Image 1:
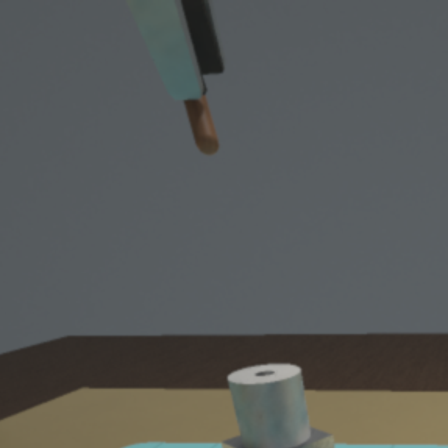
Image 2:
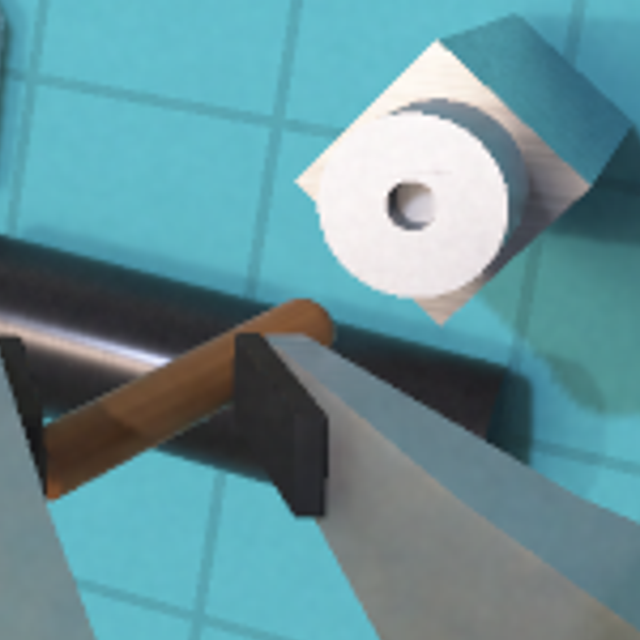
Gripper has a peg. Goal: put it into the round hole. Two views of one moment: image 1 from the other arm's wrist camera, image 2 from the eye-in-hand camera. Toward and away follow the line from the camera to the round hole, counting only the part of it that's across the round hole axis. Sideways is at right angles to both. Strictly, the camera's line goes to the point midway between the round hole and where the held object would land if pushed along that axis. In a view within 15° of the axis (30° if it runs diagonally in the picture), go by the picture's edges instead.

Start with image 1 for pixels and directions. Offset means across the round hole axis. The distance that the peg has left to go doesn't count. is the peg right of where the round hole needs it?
no
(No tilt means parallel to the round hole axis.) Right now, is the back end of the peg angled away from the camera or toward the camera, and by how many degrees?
Away from the camera, 33 degrees
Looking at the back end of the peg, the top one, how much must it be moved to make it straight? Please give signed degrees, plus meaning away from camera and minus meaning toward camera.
-33°
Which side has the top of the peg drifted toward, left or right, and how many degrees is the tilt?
Left, 4°
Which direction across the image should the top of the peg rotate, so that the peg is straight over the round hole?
Right
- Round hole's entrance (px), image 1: (264, 373)
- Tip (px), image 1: (209, 152)
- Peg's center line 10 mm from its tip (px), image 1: (198, 111)
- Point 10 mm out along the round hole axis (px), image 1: (257, 335)
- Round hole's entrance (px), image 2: (411, 205)
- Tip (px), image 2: (322, 319)
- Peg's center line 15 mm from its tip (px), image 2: (186, 390)
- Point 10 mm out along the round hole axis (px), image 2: (394, 218)
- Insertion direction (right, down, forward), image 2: [0.41, -0.07, 0.91]
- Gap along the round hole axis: 51.0 mm
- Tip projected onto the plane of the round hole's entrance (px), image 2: (424, 228)
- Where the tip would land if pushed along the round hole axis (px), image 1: (254, 375)
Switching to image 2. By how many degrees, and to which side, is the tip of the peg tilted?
30° to the right
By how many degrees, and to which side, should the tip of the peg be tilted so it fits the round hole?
30° to the left
